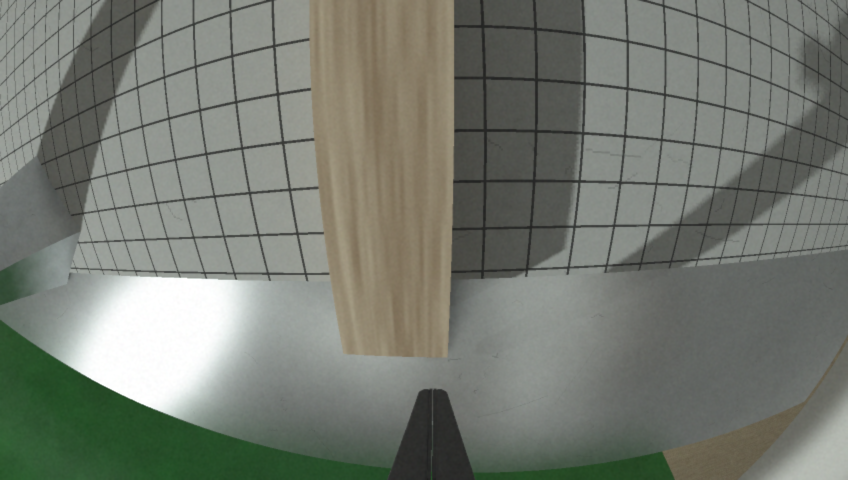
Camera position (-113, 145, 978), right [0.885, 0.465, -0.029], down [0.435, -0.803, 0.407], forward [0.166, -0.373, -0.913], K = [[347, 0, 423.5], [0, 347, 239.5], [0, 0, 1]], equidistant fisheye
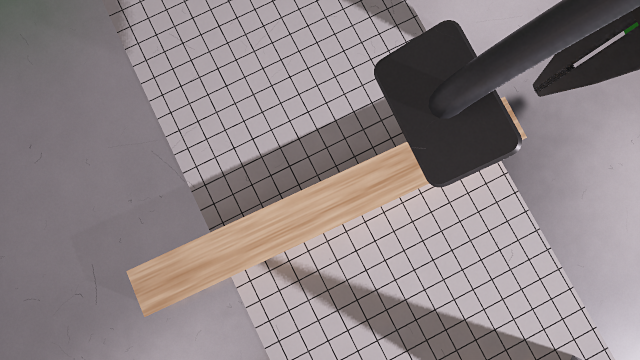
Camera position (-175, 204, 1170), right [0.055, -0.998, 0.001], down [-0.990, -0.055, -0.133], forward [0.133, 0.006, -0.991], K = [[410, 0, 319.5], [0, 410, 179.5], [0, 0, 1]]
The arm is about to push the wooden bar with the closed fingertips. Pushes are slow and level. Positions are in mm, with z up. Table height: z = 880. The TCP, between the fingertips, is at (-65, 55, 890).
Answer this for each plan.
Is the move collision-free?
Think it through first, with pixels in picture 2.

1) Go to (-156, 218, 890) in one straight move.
Path of the gripper's tip: (537, 89) to (301, 204)
Height above the table: 10 mm to 10 mm
After 28 mm, a finger hits the wooden bar at (504, 96).
Answer: No
